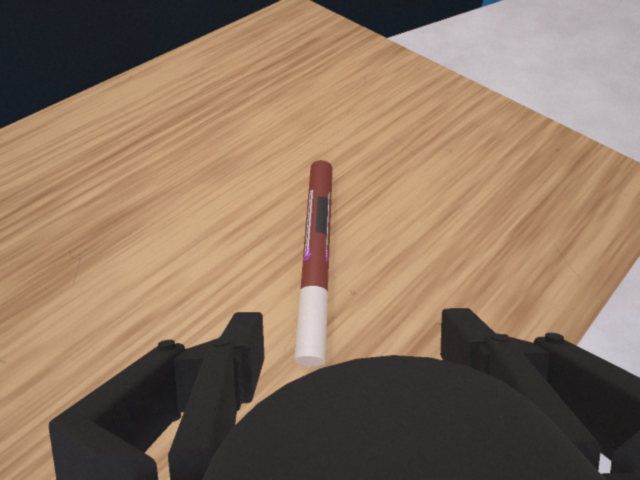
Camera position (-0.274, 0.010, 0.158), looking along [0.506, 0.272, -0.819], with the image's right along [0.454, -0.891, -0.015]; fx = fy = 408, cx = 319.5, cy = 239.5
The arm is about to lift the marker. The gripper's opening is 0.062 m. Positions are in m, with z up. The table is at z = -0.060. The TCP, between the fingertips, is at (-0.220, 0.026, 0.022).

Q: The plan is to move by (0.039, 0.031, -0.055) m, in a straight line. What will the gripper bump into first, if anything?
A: Nothing

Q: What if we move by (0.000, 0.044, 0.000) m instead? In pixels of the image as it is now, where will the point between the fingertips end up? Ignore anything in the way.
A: (246, 285)

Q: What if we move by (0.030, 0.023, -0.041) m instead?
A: (329, 294)
